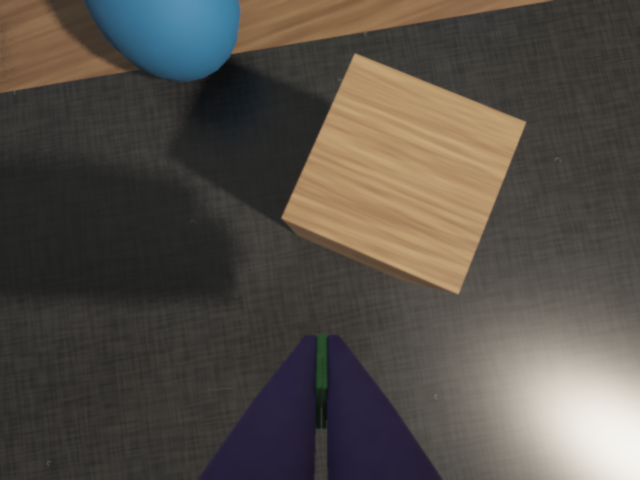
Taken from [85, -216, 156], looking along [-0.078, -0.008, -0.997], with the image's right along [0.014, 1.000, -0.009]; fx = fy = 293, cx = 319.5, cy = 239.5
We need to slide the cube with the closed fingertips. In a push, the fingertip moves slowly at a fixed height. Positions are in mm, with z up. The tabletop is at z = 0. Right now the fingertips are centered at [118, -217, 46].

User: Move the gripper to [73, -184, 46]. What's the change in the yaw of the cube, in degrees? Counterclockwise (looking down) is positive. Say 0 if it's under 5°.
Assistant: 21

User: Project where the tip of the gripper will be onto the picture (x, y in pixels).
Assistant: [409, 229]

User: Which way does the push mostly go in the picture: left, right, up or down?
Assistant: up
